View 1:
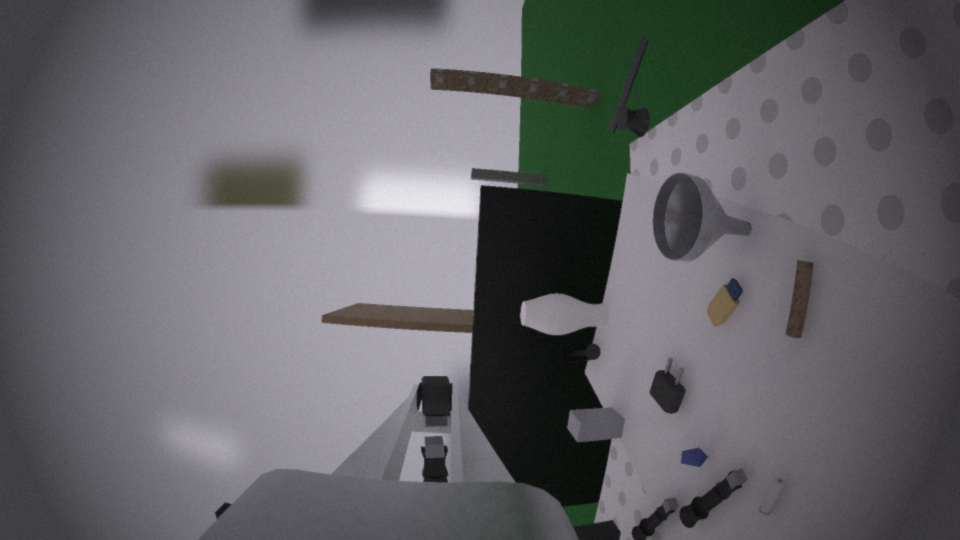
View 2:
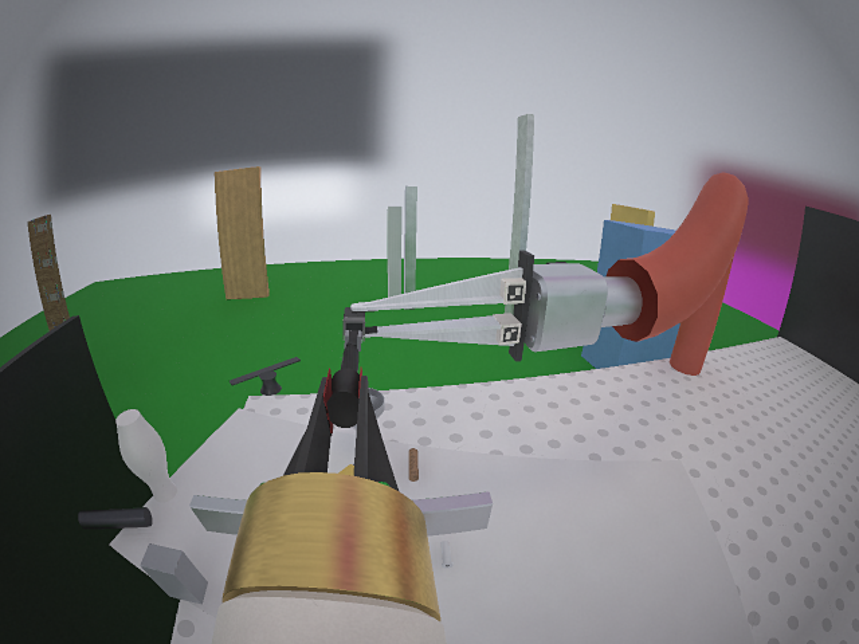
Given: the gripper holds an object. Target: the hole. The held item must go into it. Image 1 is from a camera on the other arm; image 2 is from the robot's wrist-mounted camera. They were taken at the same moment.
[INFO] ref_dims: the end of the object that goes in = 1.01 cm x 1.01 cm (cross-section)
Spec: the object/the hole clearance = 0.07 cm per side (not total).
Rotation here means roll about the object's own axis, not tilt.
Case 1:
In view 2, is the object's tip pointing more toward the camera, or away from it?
away
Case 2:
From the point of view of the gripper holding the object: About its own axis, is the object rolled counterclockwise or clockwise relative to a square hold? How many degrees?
clockwise, 7 degrees
